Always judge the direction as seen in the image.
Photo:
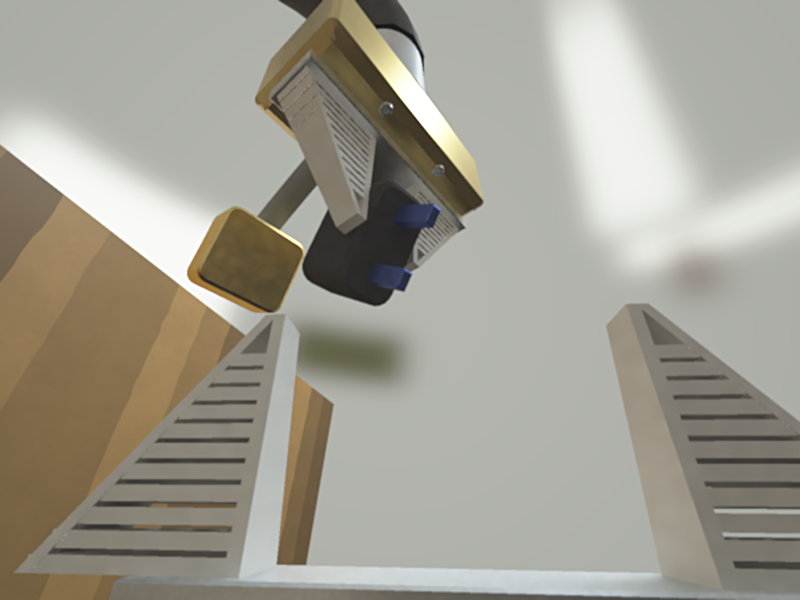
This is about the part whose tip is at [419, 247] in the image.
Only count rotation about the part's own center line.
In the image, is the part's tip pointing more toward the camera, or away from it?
Toward
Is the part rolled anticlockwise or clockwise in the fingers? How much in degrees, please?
5 deg anticlockwise
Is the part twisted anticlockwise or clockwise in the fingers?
Anticlockwise
